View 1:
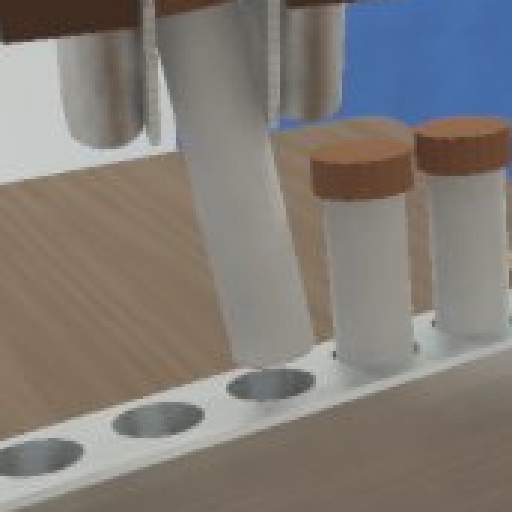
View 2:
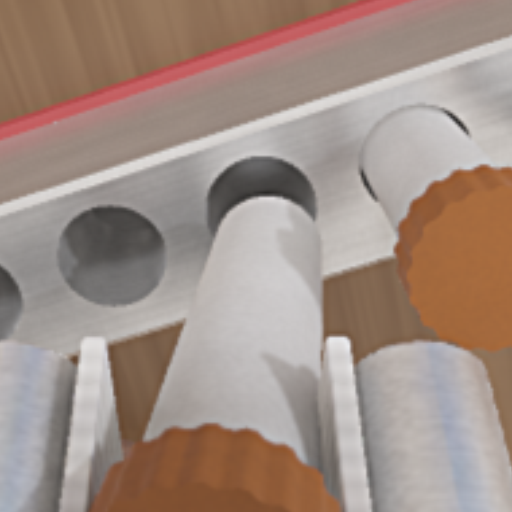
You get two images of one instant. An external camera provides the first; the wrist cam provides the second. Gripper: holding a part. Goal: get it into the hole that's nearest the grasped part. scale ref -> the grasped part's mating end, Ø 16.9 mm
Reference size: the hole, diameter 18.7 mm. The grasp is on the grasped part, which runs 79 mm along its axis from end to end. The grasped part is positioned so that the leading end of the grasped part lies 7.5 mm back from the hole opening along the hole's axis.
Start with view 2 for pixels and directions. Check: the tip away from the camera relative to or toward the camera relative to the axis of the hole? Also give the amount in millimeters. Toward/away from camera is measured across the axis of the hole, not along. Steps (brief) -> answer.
View 2: tip at [268, 245], hole at [261, 209]
View 1: tip at [275, 354], hole at [271, 384]
Let g be the gap along the axis, d the offset away from view 2's camera, and s the offset to the right in view 2
s ≈ 0.4 mm
In view 2 it looks 5.8 mm out along the axis: 0.35 g + 0.94 d = 5.8
In view 1 it looks 6.0 mm out along the axis: 0.94 g - 0.33 d + 0.12 s = 6.0
Solving: g = 7.5 mm, d = 3.4 mm
=> Away, 3.4 mm
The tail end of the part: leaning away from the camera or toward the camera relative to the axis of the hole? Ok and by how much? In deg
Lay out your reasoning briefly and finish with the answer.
If it were straight, the part would be seen about 23° from end-on
It's seen about 20° from end-on
Its tail end leans 23 - 20 = 3° toward the camera, so its tip points away from the camera
=> Toward, 3°
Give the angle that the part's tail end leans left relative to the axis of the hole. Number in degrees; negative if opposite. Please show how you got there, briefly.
Tip at [268, 245]
50 mm back along its center line: [240, 405]
If it were straight, that would be at [295, 427]
The difference has a component of 51.4 px left
At about 9.46 px/mm, that's 51.4 / 9.46 = 5.4 mm
Its tail end leans asin(5.4 / 50) = 6° that way, so its tip points right
=> 6
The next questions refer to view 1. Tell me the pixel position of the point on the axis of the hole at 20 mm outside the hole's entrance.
[261, 292]
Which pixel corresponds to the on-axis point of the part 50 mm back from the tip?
[218, 114]
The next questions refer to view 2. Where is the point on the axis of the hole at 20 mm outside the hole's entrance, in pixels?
[267, 257]
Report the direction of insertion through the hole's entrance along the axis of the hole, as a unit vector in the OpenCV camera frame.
[0.00, -0.35, 0.94]
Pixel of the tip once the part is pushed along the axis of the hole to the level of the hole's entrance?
[266, 228]
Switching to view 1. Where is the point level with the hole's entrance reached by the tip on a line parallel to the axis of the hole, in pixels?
[279, 388]
